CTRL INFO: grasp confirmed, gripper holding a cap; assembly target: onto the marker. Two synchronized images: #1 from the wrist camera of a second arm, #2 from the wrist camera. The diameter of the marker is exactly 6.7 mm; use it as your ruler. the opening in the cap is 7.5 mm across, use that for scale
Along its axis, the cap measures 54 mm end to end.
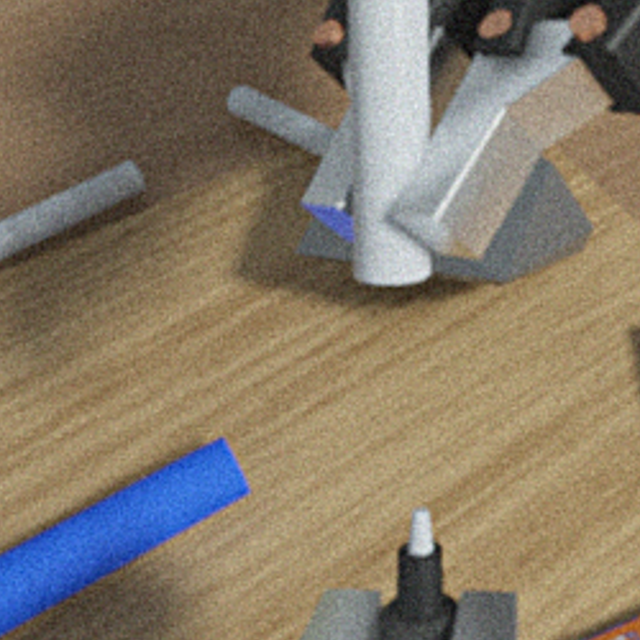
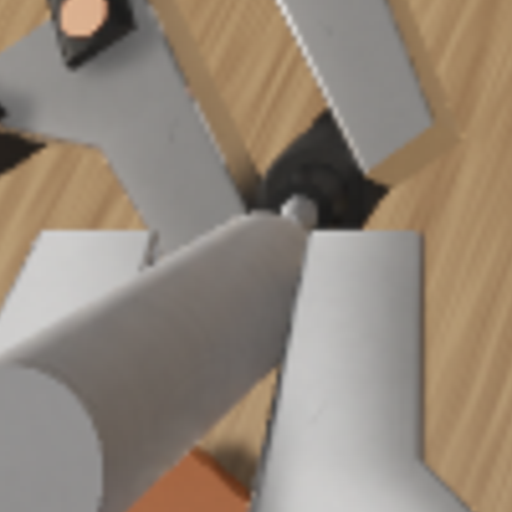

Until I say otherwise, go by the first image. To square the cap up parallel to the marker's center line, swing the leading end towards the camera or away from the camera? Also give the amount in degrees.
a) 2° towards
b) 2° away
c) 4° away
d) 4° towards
d
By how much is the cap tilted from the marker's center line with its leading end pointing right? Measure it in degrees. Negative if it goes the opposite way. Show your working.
Leading end at [392, 276]
30 mm back along its center line: [388, 50]
If it were straight, that would be at [393, 50]
The difference has a component of 4.5 px left
At about 7.88 px/mm, that's 4.5 / 7.88 = 0.6 mm
Its back end leans asin(0.6 / 30) = 1° that way, so its leading end points right
So: 1
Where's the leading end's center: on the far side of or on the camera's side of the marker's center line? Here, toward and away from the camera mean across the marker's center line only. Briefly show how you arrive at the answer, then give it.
The first image: leading end at [392, 276], marker at [420, 510]
The second image: leading end at [258, 286], marker at [288, 228]
Let g be the gap along the axis, d the offset away from the first image's camera, and s the offset to the right in the first image
s ≈ -3.7 mm
In the first image it looks 29.8 mm out along the axis: 0.92 g + 0.39 d + 0.01 s = 29.8
In the second image it looks 1.1 mm across the axis (right is positive): 1.0 d - 0.04 s = 1.1
Solving: g = 32.0 mm, d = 1.0 mm
So: Far side
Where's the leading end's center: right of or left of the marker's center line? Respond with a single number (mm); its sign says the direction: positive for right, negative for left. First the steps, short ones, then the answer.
Leading end at [392, 276], marker at [420, 510]
Gap along the axis ≈ 32.0 mm
Pushed straight on, it lands at [392, 510]
Its miss has a component of 28.2 px left
Scale that way ≈ 7.61 px/mm
Offset = 28.2 / 7.61 = 3.7 mm
So: -3.7
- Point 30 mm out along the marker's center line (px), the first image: [421, 291]
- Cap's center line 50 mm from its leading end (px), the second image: [23, 463]
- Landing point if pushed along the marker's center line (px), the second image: [327, 202]
